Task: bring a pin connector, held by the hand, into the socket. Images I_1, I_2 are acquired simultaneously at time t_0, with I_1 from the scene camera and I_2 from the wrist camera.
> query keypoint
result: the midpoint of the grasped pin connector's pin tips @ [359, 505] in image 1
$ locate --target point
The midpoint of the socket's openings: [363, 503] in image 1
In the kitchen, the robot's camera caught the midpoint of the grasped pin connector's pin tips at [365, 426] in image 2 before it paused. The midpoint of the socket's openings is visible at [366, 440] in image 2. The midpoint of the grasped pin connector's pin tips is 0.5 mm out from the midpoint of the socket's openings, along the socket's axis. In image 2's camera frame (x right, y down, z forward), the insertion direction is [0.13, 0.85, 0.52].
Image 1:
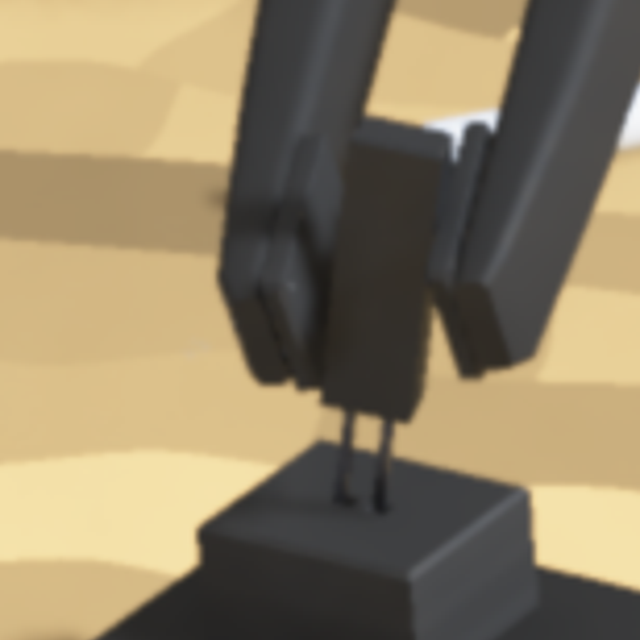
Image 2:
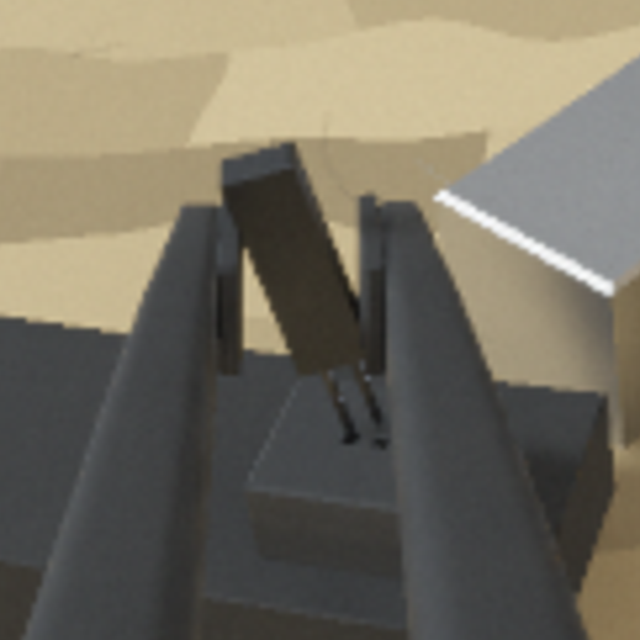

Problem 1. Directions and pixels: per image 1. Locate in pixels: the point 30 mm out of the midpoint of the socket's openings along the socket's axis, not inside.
[332, 76]
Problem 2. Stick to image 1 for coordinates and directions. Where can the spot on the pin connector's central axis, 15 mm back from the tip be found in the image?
[382, 306]
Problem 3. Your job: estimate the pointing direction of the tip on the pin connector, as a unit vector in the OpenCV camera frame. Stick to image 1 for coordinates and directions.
[-0.12, 0.88, 0.45]
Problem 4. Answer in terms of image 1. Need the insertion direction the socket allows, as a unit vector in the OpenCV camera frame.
[0.05, 0.93, 0.36]
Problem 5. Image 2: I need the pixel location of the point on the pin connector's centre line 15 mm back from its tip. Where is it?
[307, 288]
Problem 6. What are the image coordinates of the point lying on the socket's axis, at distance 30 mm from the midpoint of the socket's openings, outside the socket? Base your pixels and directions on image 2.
[318, 152]
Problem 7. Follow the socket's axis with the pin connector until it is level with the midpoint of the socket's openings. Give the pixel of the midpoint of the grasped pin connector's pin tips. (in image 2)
[366, 430]
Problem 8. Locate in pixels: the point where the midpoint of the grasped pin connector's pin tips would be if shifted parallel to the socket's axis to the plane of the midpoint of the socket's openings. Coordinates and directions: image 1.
[359, 511]
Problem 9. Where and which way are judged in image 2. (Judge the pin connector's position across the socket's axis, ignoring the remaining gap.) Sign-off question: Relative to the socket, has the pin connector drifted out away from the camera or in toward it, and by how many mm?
Out away from the camera, 1.1 mm
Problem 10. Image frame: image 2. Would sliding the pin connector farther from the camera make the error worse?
Yes
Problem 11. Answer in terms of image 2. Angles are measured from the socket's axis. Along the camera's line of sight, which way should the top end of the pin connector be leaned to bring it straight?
Toward the camera
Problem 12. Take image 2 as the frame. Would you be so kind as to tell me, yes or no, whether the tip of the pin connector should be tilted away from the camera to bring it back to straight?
Yes
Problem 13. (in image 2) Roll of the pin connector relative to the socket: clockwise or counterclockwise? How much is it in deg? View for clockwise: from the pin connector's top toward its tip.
Unclear from this view: somewhere between 12° clockwise and 27° counterclockwise. I'd look again from closer, or from another side.
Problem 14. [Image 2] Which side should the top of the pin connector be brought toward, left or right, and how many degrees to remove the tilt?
Right, 10°
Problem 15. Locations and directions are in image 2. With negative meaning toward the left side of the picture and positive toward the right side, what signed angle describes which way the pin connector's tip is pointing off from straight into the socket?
+10°
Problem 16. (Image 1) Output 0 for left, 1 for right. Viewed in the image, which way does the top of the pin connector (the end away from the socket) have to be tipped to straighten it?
0
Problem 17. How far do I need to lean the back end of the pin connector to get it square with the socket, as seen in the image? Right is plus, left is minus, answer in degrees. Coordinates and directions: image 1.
-9°
